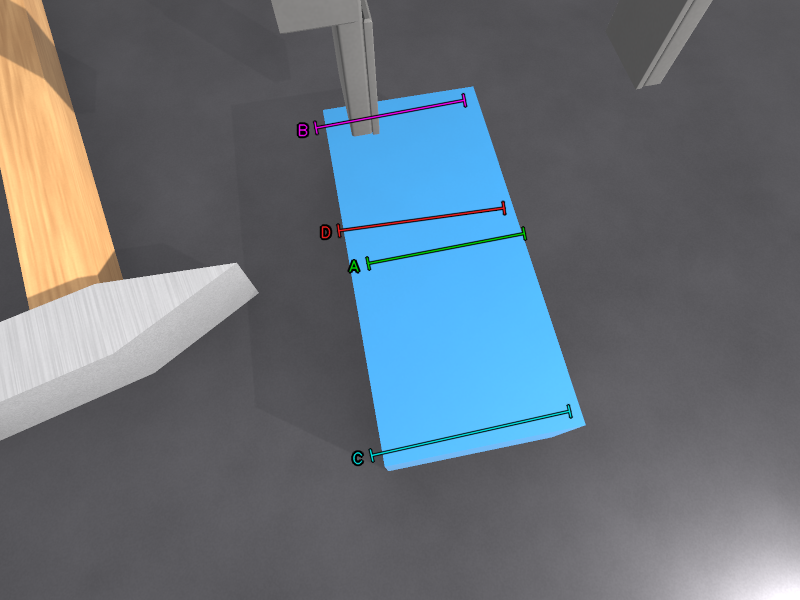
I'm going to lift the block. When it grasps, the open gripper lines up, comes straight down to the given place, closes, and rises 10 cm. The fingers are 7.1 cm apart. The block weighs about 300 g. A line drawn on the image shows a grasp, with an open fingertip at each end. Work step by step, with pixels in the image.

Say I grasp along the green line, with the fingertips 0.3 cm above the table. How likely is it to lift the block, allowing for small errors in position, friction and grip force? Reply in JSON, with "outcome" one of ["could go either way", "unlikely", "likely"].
Open fingertips: (368, 263) and (524, 233)
Way in: a finger hits the block at (366, 248).
Answer: {"outcome": "unlikely"}
